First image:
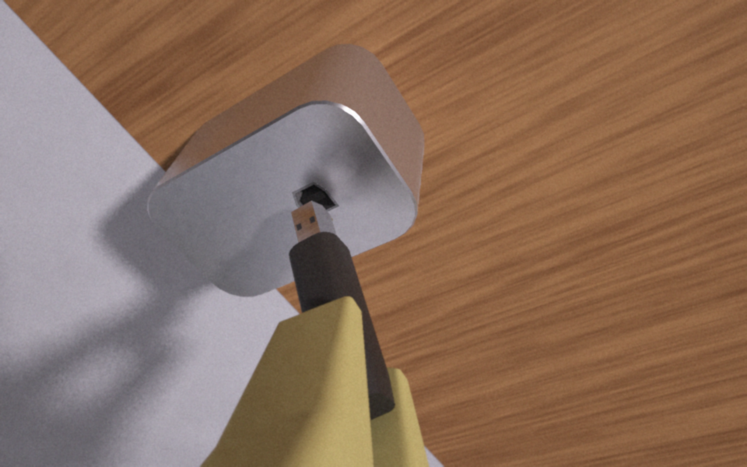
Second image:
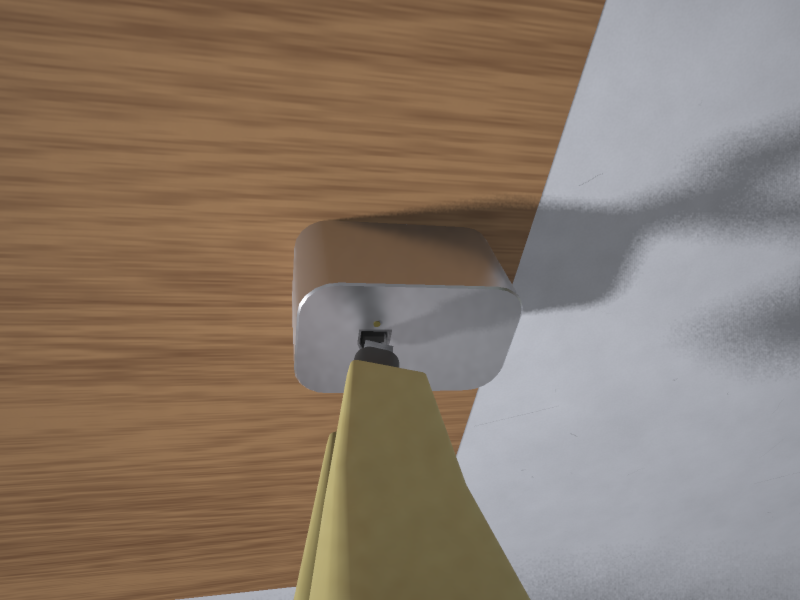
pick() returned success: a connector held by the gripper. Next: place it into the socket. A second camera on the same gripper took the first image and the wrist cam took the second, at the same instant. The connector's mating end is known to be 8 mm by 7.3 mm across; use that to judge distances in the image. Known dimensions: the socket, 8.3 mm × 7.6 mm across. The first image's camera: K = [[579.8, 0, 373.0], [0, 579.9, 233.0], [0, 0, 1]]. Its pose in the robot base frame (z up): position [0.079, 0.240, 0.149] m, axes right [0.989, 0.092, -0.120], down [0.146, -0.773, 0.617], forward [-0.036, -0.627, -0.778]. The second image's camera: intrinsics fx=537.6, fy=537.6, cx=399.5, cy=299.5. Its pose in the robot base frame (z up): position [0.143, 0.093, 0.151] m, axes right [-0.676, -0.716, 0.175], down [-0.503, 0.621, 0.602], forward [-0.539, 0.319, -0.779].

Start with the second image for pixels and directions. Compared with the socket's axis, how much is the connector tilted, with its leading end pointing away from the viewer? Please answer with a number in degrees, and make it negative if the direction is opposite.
24
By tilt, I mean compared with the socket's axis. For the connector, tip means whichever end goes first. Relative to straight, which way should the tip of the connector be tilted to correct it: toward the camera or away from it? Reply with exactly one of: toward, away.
toward
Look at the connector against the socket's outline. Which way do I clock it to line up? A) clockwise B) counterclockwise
B
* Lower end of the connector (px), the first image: (308, 213)
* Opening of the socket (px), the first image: (313, 200)
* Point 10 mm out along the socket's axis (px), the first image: (304, 225)
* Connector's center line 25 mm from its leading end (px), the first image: (331, 298)
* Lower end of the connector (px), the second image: (376, 354)
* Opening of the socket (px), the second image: (373, 341)
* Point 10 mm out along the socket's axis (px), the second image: (378, 365)
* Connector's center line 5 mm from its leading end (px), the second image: (375, 360)
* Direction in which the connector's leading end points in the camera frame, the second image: [0.00, -0.26, 0.97]
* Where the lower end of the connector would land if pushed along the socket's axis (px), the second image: (373, 341)
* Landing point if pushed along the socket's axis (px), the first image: (313, 200)
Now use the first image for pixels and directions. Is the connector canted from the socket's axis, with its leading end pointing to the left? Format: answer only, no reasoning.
Yes
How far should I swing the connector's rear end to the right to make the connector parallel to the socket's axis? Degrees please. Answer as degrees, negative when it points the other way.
-25
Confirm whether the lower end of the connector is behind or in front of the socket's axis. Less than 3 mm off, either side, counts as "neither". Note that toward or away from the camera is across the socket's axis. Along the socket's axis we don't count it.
neither
